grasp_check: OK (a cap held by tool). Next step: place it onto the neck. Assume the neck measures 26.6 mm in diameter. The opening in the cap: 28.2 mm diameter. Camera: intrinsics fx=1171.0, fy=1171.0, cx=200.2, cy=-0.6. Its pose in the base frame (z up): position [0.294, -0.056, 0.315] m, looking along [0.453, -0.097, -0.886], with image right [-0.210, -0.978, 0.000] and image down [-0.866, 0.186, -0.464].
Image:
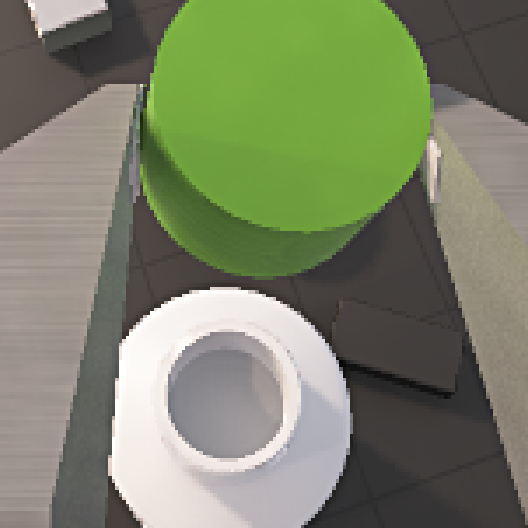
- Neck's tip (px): (227, 393)
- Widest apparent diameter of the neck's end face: 151 px
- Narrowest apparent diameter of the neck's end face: 144 px
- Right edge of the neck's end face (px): (300, 393)
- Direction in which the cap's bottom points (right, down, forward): [-0.11, 0.41, 0.91]

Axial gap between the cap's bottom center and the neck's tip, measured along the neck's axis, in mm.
Unclear when looking along the axis: about 52 to 74 mm. A look from the side would settle it.
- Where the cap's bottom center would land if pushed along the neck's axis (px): (242, 284)

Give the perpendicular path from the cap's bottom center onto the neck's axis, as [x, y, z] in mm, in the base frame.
[-18.1, 6.8, 0.0]

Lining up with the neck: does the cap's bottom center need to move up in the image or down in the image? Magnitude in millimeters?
Down, 19.1 mm

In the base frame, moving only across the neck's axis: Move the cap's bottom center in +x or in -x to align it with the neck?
-x

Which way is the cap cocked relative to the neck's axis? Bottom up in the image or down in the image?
Up

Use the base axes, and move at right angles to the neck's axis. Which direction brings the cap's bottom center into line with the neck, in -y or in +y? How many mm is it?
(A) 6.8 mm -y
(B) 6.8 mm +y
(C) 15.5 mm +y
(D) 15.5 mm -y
B

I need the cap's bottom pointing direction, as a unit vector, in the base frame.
[0.08, 0.09, -0.99]

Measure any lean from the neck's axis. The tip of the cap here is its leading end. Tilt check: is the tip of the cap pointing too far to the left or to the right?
left

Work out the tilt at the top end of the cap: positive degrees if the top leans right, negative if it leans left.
+6°
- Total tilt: 7 deg
